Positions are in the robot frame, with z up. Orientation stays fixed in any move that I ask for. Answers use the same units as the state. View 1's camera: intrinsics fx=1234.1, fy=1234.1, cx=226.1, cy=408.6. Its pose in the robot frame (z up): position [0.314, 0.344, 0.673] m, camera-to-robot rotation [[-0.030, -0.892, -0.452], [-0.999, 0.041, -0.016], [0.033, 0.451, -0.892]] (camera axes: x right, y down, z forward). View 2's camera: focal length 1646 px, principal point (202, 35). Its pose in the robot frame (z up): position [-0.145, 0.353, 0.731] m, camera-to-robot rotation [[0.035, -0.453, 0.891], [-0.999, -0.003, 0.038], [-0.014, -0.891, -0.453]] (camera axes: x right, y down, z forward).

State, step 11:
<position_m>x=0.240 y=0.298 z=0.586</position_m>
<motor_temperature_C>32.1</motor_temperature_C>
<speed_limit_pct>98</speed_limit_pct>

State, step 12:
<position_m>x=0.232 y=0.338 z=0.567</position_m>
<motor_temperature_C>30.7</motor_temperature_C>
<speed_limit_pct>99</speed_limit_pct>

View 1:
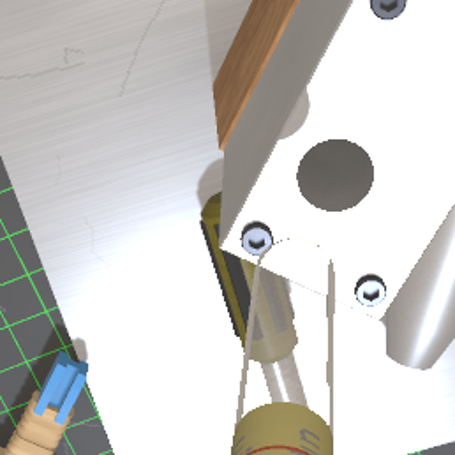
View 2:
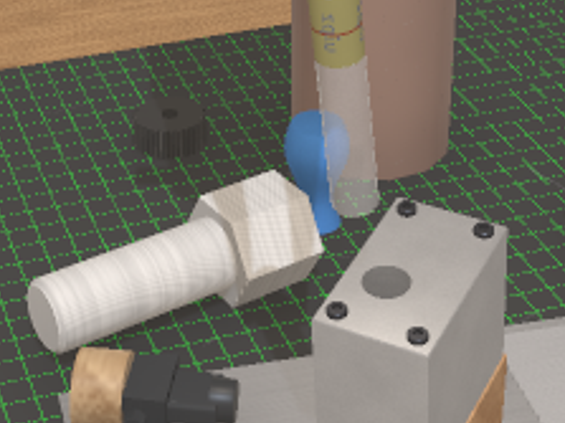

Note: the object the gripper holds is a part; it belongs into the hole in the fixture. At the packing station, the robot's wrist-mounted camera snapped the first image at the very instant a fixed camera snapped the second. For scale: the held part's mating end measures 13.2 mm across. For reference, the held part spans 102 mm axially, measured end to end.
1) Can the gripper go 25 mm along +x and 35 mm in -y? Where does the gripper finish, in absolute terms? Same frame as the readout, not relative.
x=0.257 y=0.303 z=0.567
